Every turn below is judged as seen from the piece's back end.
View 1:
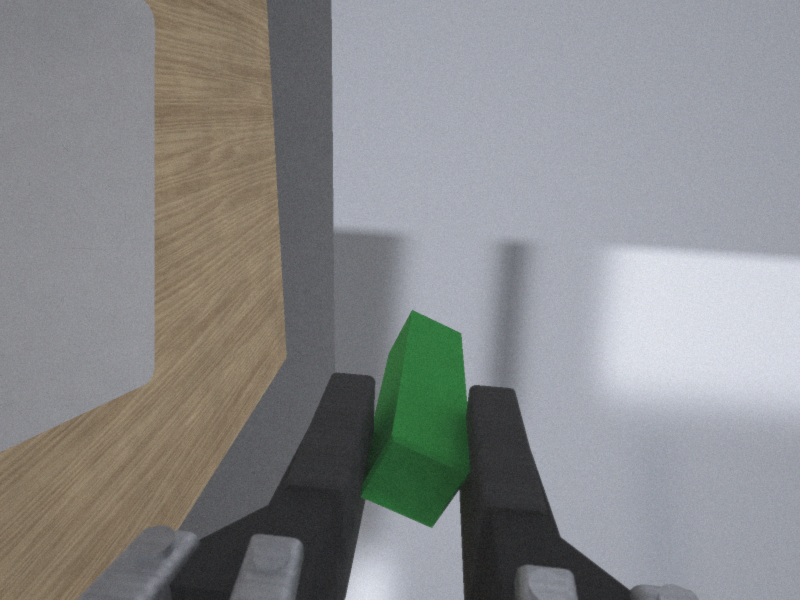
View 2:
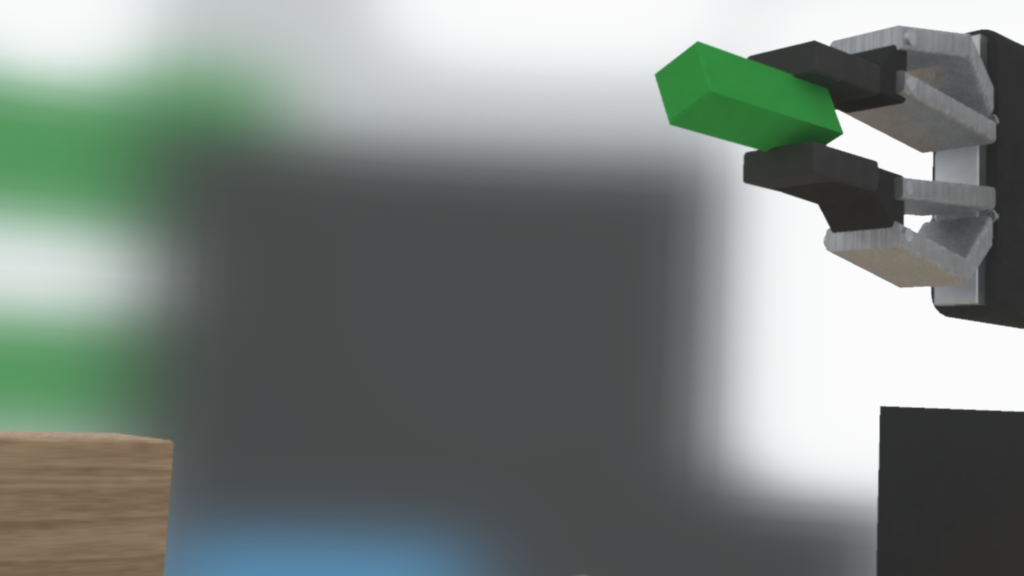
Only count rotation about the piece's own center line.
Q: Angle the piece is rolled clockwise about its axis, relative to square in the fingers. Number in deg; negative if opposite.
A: 23
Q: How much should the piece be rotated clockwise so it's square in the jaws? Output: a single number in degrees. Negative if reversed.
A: -23
